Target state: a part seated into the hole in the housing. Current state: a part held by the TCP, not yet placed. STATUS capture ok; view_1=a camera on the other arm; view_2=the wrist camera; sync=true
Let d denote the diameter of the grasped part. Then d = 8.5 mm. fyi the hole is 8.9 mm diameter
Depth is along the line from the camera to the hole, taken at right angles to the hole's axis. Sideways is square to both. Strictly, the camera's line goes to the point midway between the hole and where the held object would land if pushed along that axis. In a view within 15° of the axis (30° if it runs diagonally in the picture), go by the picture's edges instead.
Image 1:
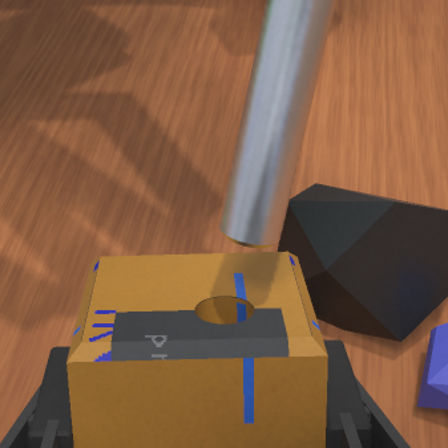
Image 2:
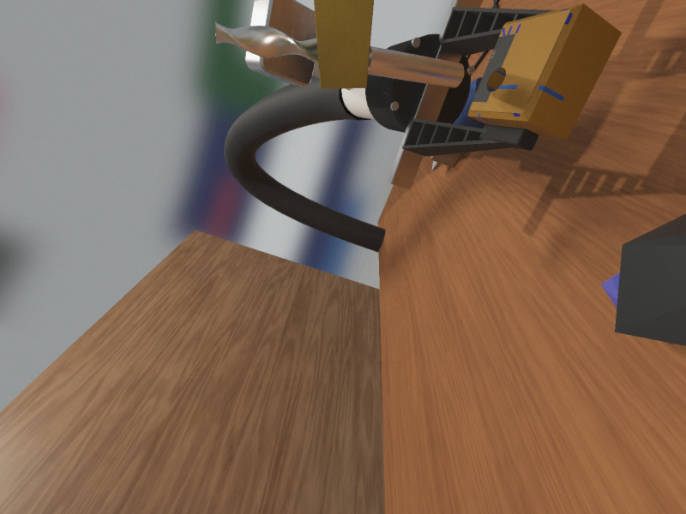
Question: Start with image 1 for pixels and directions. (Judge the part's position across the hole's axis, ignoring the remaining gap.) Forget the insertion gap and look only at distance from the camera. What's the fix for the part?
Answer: Move it away from the camera.
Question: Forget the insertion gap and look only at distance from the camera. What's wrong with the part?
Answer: Too close to the camera.
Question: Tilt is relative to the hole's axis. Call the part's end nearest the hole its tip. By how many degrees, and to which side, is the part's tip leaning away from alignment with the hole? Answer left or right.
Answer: 12 degrees, left
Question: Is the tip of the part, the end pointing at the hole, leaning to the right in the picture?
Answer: No
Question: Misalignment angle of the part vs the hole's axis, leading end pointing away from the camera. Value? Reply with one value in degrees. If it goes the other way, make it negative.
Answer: -1
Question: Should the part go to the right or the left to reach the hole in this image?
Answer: The left
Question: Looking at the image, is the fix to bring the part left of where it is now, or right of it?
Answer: The fix is to bring it left.
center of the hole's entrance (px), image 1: [224, 309]
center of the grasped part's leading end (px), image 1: [248, 237]
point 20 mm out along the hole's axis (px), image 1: [222, 182]
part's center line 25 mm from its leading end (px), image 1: [287, 60]
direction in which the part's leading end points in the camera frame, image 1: [-0.17, 0.93, 0.32]
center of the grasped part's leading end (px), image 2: [458, 76]
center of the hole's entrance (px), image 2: [496, 79]
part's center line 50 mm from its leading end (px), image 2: [336, 54]
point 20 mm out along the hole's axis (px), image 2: [457, 59]
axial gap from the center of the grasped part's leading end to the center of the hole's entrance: 13.6 mm
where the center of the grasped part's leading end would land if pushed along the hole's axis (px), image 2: [483, 88]
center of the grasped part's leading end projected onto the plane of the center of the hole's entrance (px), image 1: [248, 325]
